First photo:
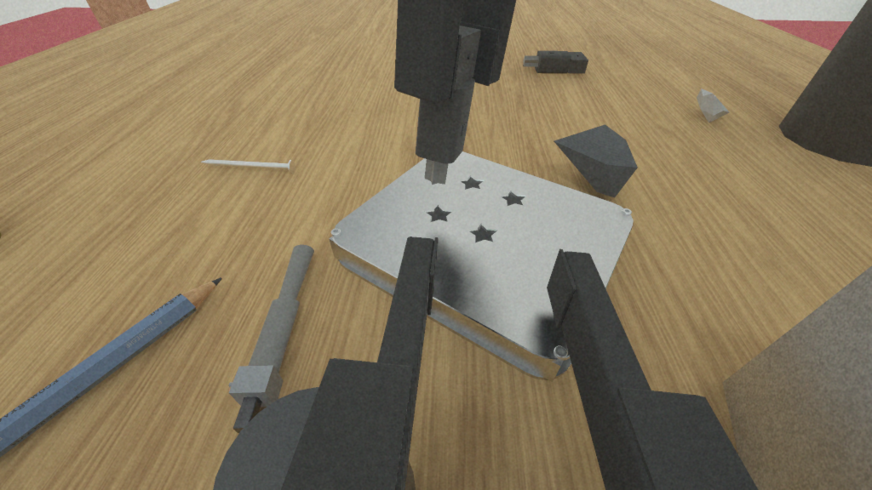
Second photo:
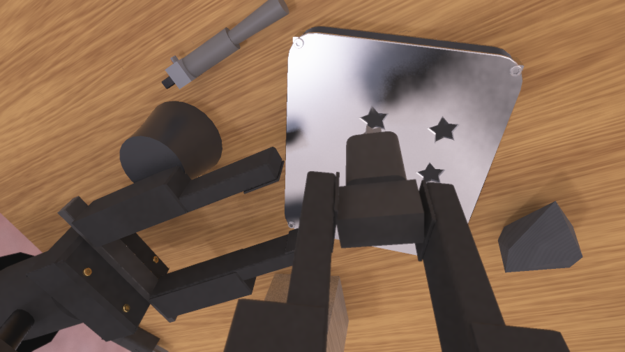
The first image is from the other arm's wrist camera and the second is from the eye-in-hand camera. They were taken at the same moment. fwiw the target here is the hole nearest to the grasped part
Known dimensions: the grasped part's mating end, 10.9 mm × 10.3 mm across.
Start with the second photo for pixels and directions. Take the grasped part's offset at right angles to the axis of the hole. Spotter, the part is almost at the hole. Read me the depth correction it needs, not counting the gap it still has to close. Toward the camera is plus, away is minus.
-2 mm
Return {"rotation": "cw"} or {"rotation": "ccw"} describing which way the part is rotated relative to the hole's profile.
{"rotation": "ccw"}
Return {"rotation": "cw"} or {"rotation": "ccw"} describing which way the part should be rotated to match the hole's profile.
{"rotation": "cw"}
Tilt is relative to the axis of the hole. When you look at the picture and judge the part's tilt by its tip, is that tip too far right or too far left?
The tip is too far left.
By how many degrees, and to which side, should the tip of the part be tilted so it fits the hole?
8° to the right
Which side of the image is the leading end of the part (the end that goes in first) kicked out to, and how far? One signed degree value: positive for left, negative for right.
8°
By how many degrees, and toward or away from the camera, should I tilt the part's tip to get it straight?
2 degrees, away from the camera.
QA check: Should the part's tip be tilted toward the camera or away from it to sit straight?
The tip should be tilted 2° away from the camera.
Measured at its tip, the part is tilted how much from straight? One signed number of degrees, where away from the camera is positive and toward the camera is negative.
-2°
